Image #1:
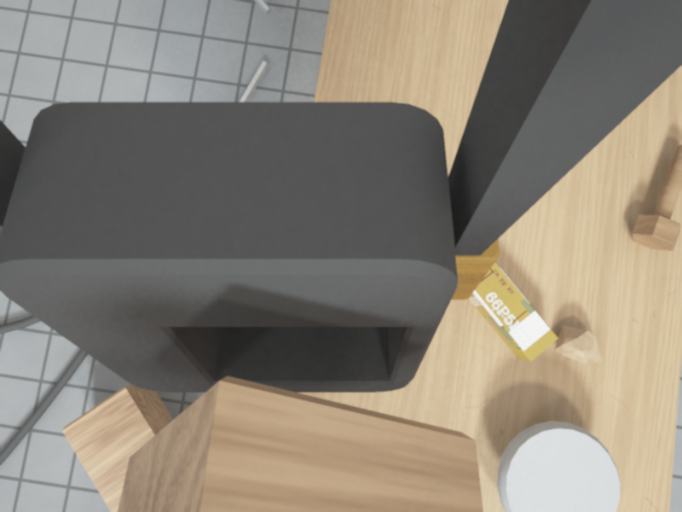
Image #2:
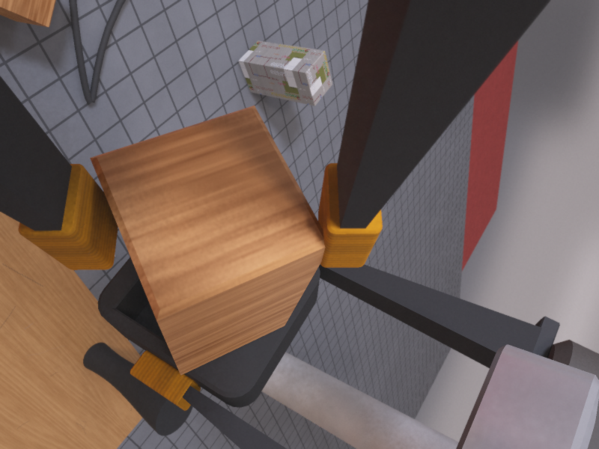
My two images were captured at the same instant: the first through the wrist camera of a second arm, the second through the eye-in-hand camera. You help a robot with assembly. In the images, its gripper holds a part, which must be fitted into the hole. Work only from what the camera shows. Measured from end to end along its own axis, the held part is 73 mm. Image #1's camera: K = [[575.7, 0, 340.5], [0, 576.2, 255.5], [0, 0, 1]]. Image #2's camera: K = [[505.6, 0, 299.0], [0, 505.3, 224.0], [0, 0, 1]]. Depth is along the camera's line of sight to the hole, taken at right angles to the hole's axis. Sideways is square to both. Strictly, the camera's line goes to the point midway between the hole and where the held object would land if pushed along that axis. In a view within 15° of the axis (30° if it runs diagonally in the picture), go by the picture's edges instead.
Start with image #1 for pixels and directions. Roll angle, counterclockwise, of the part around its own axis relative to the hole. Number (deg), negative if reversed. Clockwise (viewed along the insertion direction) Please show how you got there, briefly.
Across its tip, its midline runs from (178, 417) to (388, 459)
Matched to the hole, that would run from (175, 437) to (410, 443)
So it's rolled about 32° clockwise
=> -32

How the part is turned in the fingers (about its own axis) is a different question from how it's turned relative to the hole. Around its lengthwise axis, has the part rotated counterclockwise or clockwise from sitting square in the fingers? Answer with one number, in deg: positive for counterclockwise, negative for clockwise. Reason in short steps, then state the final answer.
Across its tip, its midline runs from (178, 417) to (388, 459)
Square in the fingers, that would run from (211, 403) to (353, 467)
So it's rolled about 26° counterclockwise
=> +26

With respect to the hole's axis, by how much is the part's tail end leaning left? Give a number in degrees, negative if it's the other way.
+2

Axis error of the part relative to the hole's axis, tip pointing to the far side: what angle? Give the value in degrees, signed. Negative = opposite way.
+9

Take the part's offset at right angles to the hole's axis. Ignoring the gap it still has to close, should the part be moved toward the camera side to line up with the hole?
No

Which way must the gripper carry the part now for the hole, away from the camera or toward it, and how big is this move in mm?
Away from the camera, 14.7 mm.
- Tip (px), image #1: (292, 440)
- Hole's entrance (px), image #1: (295, 360)
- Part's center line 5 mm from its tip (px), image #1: (289, 478)
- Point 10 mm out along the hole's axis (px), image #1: (293, 421)
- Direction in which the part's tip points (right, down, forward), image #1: [0.02, -0.83, 0.56]
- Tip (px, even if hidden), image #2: (211, 300)
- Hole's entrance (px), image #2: (185, 291)
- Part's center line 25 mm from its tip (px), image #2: (211, 276)
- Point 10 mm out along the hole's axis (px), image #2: (180, 281)
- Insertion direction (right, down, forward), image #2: [-0.01, 0.46, 0.89]
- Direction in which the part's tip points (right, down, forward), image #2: [-0.15, 0.40, 0.90]
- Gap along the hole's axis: 15.0 mm
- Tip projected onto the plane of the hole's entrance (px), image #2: (218, 315)
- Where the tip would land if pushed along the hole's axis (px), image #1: (296, 334)

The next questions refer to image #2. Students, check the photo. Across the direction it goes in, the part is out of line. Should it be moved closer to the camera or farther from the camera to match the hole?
Farther
